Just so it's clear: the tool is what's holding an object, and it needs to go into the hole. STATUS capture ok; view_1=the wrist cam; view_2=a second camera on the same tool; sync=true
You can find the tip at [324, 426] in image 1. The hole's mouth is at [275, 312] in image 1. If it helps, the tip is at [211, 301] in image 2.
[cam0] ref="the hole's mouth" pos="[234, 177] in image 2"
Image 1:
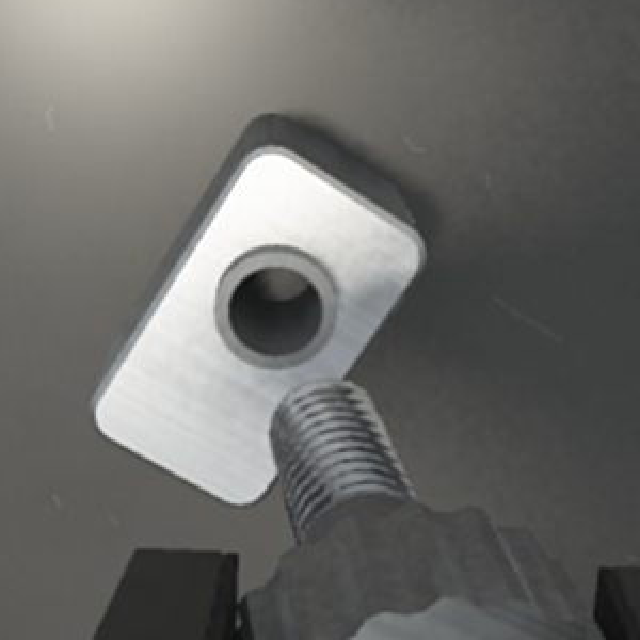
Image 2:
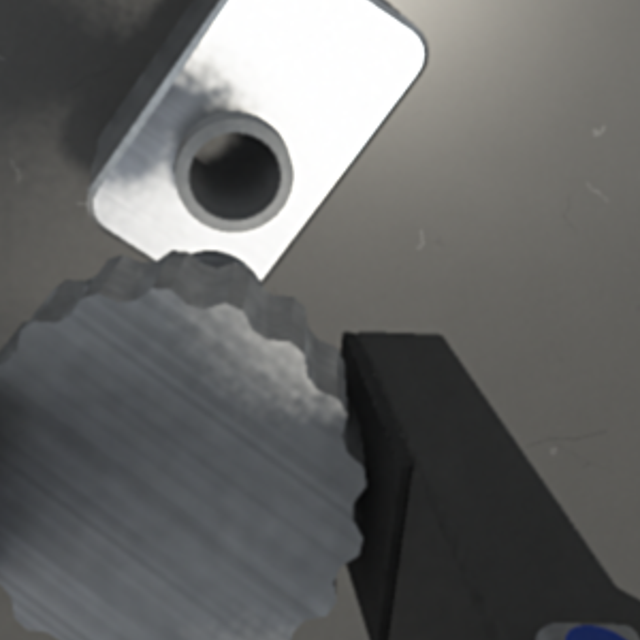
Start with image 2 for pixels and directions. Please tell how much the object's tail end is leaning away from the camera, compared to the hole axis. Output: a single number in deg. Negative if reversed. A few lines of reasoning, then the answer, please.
Tip at [211, 301]
50 mm back along its center line: [170, 436]
If it were straight, that would be at [232, 493]
The difference has a component of 60.4 px nearer to the camera
At about 8.76 px/mm, that's 60.4 / 8.76 = 6.9 mm
Its tail end leans asin(6.9 / 50) = 8° that way, so its tip points further from the camera
So: -8

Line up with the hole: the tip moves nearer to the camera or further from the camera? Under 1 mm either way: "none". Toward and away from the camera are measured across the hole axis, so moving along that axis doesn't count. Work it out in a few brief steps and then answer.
Image 2: tip at [211, 301], hole at [234, 177]
Image 1: tip at [324, 426], hole at [275, 312]
Let g be the gap along the axis, d the offset away from image 2's camera, and s the offset to the right in image 2
s ≈ -6.8 mm
In image 2 it looks 16.7 mm out along the axis: 0.3 g + 0.95 d + 0.05 s = 16.7
In image 1 it looks 15.8 mm out along the axis: 0.31 g - 0.93 d + 0.18 s = 15.8
Solving: g = 55.8 mm, d = 0.3 mm
So: none

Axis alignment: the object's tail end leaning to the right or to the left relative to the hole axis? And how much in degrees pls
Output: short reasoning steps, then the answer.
Tip at [211, 301]
50 mm back along its center line: [170, 436]
If it were straight, that would be at [232, 493]
The difference has a component of 52.2 px to the left
At about 9.72 px/mm, that's 52.2 / 9.72 = 5.4 mm
Its tail end leans asin(5.4 / 50) = 6° that way, so its tip points to the right
So: Left, 6°
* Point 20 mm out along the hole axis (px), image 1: [275, 349]
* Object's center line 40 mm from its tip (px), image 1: [385, 608]
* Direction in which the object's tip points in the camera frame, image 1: [-0.20, -0.44, 0.87]
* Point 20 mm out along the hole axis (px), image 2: [242, 211]
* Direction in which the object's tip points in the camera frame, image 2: [0.17, -0.13, 0.98]
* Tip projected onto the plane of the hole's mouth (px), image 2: [198, 183]
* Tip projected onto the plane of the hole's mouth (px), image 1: [312, 304]

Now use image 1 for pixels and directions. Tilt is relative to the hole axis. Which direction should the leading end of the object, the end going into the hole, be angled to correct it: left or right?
right

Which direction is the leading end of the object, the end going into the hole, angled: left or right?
left

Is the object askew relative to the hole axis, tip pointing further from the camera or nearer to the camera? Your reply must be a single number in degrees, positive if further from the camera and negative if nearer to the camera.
-7

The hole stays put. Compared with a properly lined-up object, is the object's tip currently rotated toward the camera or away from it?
The tip is rotated 7° toward the camera.
